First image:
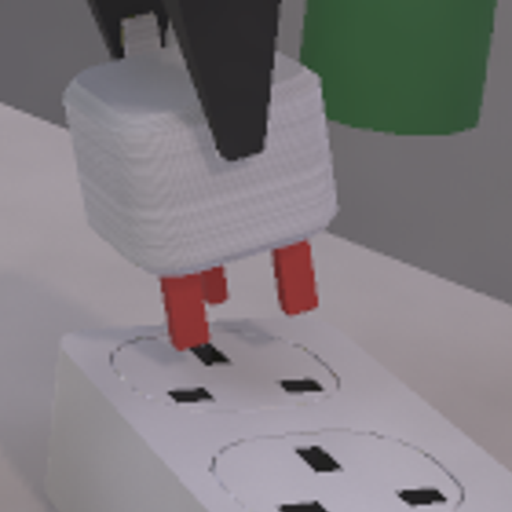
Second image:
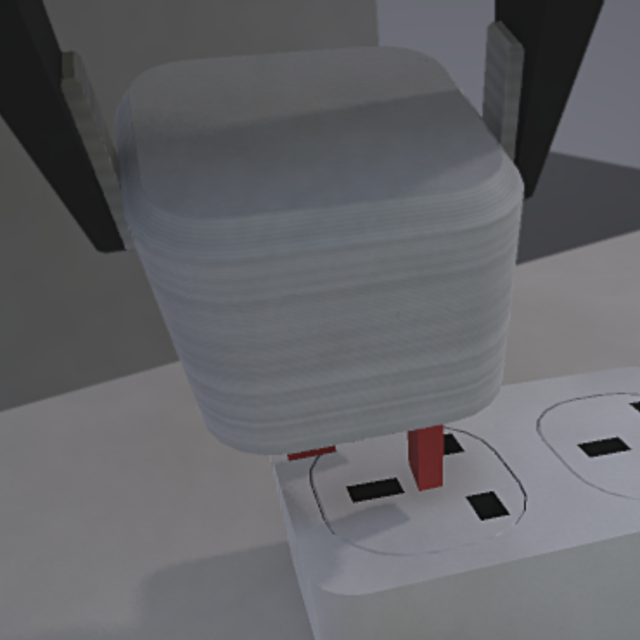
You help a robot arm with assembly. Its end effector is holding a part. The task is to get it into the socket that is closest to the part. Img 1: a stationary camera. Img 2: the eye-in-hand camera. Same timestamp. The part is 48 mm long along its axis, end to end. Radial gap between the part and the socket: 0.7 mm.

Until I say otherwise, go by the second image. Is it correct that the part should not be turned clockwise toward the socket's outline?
Yes
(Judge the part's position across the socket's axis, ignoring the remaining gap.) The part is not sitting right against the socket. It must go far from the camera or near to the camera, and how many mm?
Near to the camera, by 1.4 mm.
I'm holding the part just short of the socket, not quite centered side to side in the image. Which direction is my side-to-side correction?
Rightward.
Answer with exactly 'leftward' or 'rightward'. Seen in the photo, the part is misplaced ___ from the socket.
leftward
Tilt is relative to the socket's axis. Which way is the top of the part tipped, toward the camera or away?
toward
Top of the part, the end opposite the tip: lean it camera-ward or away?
Away
